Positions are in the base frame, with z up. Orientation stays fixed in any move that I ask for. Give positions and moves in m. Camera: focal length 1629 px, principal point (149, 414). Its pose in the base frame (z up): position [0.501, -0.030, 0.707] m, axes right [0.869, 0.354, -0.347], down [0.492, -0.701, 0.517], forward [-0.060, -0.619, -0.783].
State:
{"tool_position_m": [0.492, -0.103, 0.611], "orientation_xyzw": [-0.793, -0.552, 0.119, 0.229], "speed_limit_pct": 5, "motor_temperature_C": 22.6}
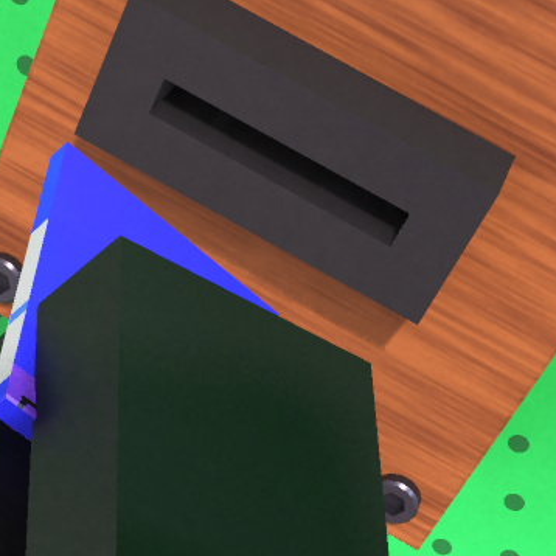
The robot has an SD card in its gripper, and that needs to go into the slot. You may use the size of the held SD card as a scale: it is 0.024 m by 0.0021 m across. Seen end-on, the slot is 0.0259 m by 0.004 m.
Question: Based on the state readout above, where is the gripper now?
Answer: [0.492, -0.103, 0.611]
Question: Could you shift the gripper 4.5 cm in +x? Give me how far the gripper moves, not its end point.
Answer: [0.045, 0.000, 0.000]
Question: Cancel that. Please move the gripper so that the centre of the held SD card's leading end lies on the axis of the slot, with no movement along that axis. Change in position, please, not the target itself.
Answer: [0.004, 0.000, 0.000]
